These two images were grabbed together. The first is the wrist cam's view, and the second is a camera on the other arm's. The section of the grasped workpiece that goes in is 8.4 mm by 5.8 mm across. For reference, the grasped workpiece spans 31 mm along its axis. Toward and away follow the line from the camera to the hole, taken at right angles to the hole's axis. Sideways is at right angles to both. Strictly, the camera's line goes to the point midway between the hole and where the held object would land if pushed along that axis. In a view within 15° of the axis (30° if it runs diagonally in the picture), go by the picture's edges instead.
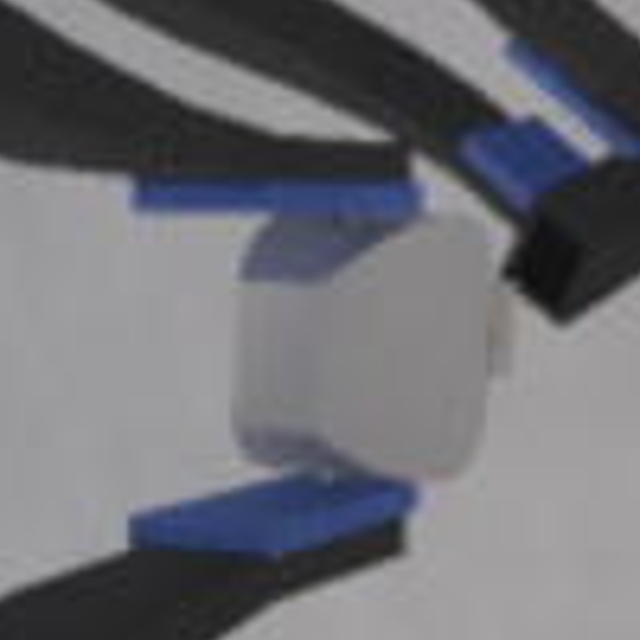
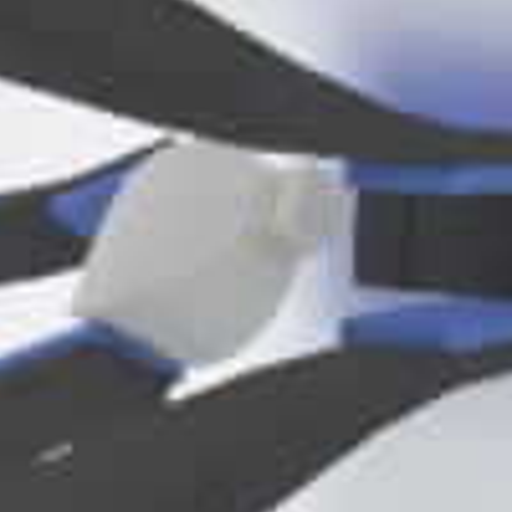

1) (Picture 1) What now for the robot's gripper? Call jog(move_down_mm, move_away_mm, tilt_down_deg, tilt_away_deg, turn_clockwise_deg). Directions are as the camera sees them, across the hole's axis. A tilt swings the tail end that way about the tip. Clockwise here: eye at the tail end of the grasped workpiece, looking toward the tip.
jog(-2.1, -1.5, 12, 17, 35)
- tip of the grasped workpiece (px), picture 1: [486, 326]
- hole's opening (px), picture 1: [549, 262]
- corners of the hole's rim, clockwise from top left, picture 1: [541, 211], [589, 248], [556, 312], [510, 275]
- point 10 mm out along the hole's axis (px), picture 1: [486, 300]
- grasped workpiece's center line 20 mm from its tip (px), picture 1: [362, 343]
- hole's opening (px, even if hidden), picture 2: [386, 230]
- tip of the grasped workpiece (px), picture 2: [322, 203]
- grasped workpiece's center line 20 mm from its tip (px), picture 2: [183, 257]
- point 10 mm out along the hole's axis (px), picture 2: [313, 224]
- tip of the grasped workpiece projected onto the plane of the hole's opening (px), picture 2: [395, 208]
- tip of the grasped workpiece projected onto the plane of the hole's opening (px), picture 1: [550, 286]
